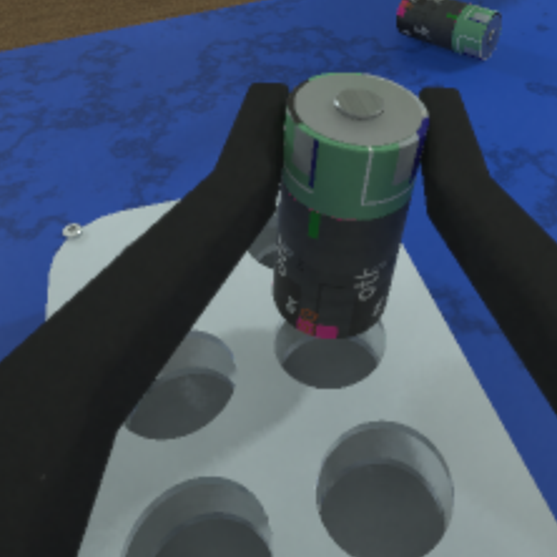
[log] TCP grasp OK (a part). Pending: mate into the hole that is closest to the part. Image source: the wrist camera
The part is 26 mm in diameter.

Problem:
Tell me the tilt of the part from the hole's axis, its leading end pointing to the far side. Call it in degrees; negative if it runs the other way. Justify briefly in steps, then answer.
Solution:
If it were straight, the part would be seen about 40° from end-on
It's seen about 41° from end-on
Its rear end leans 41 - 40 = 1° to the far side, so its leading end points to the near side
=> -1

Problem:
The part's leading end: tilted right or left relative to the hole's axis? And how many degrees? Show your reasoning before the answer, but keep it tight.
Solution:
Leading end at [330, 291]
50 mm back along its center line: [358, 106]
If it were straight, that would be at [329, 105]
The difference has a component of 29.0 px right
At about 5.52 px/mm, that's 29.0 / 5.52 = 5.3 mm
Its rear end leans asin(5.3 / 50) = 6° that way, so its leading end points left
=> Left, 6°

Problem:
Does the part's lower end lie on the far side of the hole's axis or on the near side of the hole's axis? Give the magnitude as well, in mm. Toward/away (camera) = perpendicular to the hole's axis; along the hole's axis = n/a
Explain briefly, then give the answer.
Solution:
Leading end at [330, 291], hole at [330, 337]
Gap along the axis ≈ 14.8 mm
Pushed straight in, it lands at [330, 332]
Its miss has a component of 4.7 px to the far side
Scale that way ≈ 3.56 px/mm
Offset = 4.7 / 3.56 = 1.3 mm
=> Far side, 1.3 mm

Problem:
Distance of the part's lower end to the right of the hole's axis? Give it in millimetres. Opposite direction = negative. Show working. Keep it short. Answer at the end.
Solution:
Leading end at [330, 291], hole at [330, 337]
Gap along the axis ≈ 14.8 mm
Pushed straight in, it lands at [330, 332]
Its miss has a component of 0.0 px left
Scale that way ≈ 4.19 px/mm
Offset = 0.0 / 4.19 = 0.0 mm
=> 0.0
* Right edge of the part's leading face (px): [386, 294]
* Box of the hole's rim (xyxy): [273, 293, 386, 389]
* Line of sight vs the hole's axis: 36°
